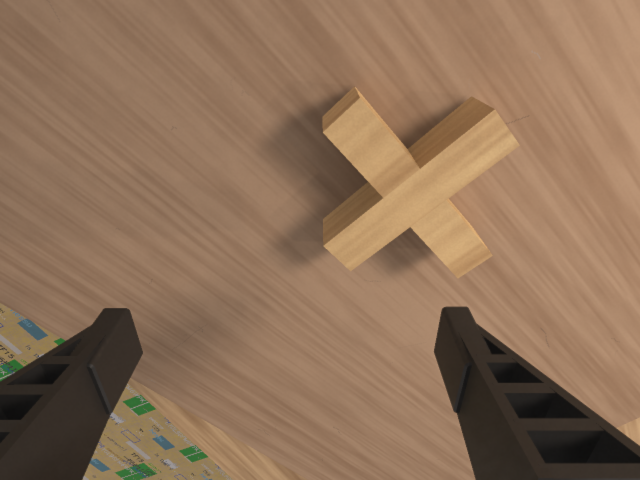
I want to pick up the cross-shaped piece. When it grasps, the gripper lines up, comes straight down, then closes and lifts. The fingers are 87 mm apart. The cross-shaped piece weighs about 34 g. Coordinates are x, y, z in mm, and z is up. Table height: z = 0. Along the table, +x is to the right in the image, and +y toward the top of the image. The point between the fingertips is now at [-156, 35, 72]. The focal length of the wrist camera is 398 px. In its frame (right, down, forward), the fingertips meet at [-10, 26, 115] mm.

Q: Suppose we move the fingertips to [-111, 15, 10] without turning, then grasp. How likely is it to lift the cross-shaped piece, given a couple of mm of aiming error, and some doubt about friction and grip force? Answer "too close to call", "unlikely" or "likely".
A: unlikely

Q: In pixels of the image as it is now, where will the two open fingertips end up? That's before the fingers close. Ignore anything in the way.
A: [301, 268] and [494, 267]
